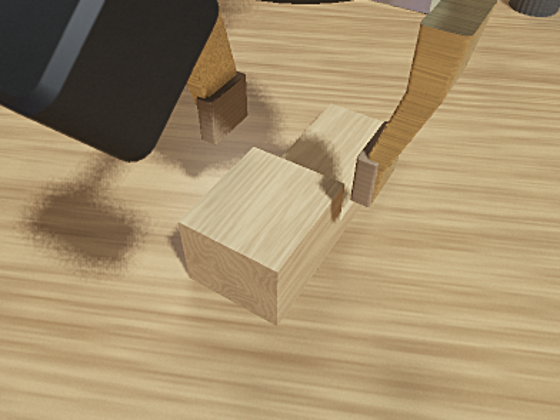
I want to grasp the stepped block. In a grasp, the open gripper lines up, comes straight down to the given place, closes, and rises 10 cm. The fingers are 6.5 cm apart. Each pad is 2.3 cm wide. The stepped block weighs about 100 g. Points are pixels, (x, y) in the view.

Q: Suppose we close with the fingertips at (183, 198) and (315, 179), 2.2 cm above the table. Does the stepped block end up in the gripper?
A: No.
